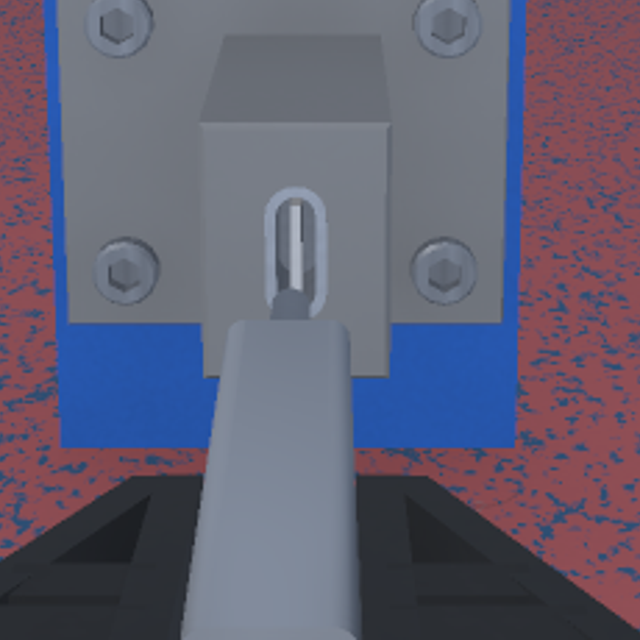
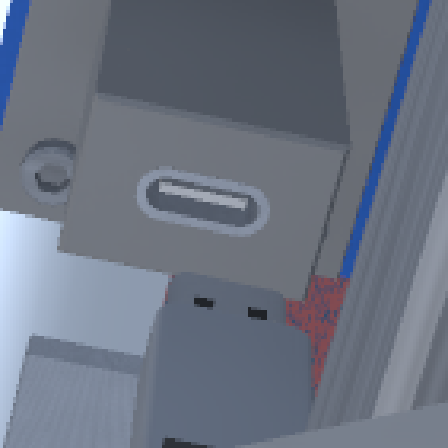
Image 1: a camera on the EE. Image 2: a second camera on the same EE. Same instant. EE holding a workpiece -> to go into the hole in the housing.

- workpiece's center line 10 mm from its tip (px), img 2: [223, 389]
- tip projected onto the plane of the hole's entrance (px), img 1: [295, 281]
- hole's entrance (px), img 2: [202, 202]
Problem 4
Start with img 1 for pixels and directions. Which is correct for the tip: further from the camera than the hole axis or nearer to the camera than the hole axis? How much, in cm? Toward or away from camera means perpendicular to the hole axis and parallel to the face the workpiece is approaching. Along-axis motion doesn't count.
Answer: 0.21 cm further
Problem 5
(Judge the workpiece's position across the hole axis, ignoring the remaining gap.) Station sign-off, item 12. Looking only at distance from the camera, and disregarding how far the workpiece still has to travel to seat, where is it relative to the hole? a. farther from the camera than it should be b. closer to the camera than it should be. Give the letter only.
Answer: a
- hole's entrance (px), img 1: [295, 254]
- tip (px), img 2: [227, 294]
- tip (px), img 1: [291, 347]
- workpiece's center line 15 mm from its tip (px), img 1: [285, 463]
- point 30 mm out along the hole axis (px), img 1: [281, 473]
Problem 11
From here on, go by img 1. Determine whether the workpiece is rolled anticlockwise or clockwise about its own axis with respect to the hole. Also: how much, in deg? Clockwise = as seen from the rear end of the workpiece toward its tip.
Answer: 0.0°
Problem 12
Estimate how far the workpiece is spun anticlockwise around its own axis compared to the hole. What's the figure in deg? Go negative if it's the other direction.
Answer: 0.0
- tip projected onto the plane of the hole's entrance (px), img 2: [229, 208]
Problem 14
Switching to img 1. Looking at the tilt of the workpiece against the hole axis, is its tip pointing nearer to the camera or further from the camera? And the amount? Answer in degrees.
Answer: 0.9° further
